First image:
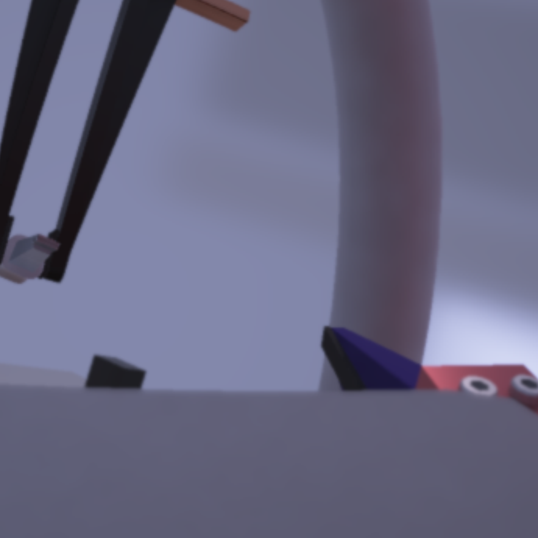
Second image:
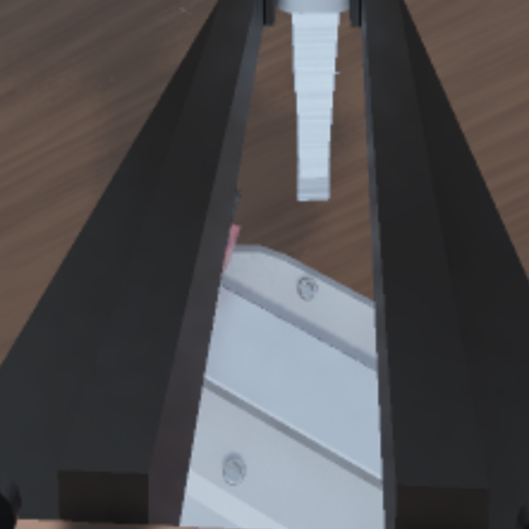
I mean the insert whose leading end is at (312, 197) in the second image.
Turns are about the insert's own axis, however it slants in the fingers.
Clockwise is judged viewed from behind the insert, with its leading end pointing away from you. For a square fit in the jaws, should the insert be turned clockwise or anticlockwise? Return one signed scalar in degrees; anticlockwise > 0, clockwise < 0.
-7
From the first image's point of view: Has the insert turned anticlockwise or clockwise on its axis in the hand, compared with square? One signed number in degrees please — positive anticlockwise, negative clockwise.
-7
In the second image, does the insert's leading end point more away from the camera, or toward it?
Away
